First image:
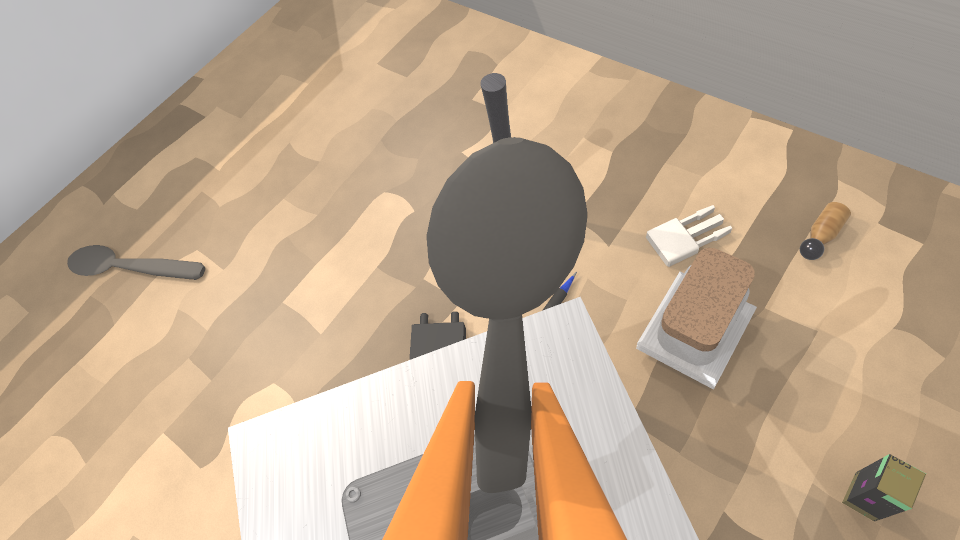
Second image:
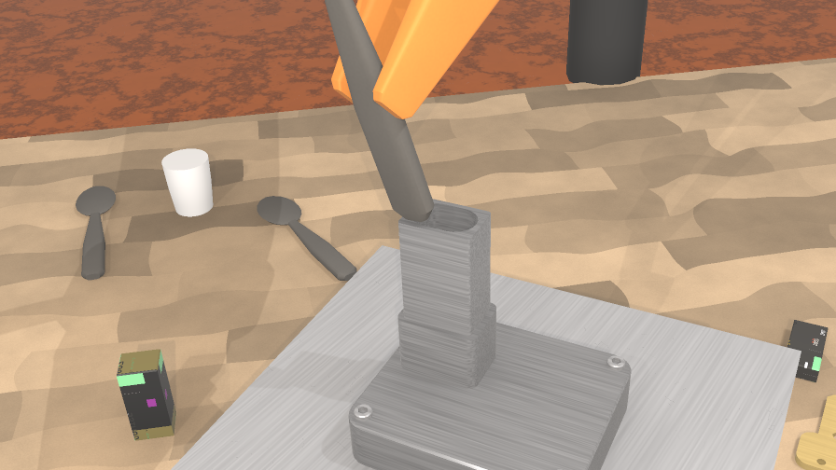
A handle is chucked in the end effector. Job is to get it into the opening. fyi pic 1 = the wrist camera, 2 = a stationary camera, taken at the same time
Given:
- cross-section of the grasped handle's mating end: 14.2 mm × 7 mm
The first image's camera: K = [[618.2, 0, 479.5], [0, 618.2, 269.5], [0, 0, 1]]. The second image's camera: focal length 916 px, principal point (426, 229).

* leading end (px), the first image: (501, 484)
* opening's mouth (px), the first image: (487, 512)
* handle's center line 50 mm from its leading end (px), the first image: (503, 392)
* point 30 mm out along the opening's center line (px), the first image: (471, 493)
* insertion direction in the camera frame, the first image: [0.14, 0.49, 0.86]
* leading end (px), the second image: (416, 216)
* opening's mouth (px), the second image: (444, 217)
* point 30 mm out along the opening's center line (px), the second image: (442, 127)
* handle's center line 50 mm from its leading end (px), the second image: (363, 70)
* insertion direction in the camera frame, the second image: [0.03, 0.84, 0.54]
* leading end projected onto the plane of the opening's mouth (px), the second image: (417, 221)
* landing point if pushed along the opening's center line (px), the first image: (502, 485)
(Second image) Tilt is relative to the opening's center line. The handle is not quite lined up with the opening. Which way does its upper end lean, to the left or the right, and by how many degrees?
To the left, 14°
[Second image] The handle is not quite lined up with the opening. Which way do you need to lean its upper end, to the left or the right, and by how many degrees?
To the right, 14°
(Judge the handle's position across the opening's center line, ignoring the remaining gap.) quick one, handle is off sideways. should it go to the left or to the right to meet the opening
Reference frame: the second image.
to the right
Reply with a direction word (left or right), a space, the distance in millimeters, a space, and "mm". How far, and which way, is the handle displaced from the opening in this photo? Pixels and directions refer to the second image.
left 8.3 mm
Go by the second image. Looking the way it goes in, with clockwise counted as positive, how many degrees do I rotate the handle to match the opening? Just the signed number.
-8
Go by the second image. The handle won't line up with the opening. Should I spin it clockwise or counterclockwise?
Spin it 8° counterclockwise.
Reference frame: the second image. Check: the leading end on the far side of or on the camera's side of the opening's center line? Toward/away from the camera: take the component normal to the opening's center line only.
camera's side
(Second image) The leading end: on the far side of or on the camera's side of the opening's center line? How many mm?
camera's side, 1.8 mm
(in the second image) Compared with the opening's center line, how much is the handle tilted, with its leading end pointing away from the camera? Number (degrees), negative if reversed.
+4
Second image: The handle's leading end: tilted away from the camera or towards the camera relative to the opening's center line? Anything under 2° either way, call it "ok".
away
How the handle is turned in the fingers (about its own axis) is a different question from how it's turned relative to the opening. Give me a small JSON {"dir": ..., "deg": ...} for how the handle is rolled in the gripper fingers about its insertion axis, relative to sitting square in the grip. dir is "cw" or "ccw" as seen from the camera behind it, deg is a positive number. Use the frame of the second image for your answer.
{"dir": "ccw", "deg": 12}
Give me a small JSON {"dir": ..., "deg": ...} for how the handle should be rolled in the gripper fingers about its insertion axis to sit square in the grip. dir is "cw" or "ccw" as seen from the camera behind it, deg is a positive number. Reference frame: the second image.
{"dir": "cw", "deg": 12}
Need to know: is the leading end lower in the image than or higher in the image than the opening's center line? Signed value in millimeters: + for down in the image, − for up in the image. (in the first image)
-7.2
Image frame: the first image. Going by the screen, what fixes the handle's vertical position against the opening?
Bring it lower
